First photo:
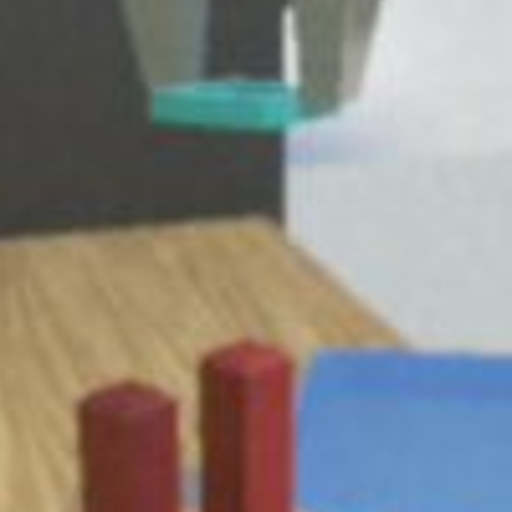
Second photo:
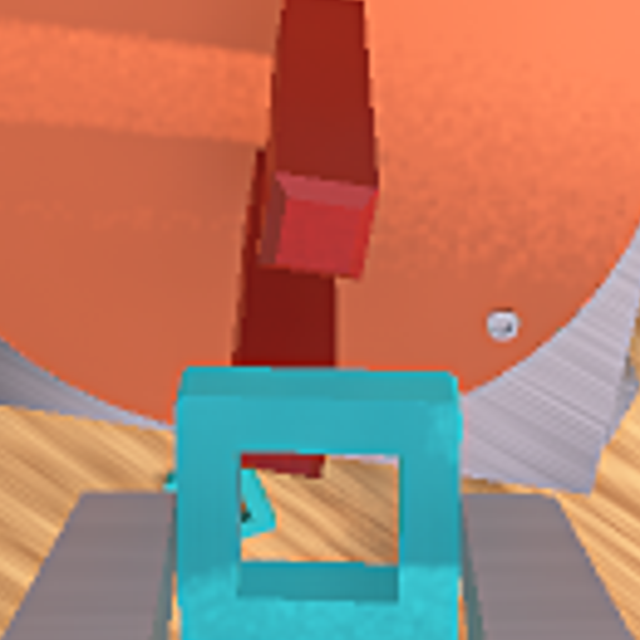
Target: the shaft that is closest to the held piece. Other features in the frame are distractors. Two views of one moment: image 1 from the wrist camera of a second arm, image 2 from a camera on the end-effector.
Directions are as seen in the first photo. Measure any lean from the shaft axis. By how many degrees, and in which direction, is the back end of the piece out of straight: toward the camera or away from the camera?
5°, away from the camera

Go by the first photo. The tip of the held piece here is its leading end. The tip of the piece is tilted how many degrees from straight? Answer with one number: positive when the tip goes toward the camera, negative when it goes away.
+5°

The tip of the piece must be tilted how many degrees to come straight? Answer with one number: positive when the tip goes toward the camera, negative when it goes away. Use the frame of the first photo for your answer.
-5°
